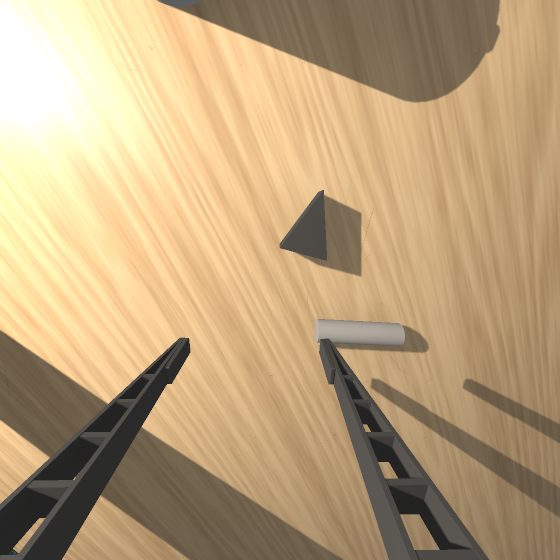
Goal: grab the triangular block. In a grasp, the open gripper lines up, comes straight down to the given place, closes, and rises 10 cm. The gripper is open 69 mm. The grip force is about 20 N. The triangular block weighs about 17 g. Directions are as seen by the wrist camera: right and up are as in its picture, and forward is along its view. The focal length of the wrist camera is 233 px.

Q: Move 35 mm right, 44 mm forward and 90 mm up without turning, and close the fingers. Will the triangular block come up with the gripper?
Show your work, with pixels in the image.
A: Open fingertips: (261, 203) and (356, 205)
Their height above the table: 17 mm
Way in: clear.
The fingers overlap it by 5 mm from their tips.
Width at the pads: 11 mm
Once gripped, the pads press on it about 20° from head-on.
Weight: about 17 g
Center of mass: (308, 232), 21 mm horizontally from the middle of where it's gripped
The pads can hold that.
Answer: Yes

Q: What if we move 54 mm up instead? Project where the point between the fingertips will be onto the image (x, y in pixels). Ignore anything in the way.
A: (255, 244)

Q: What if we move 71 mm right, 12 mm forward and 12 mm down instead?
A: (377, 360)
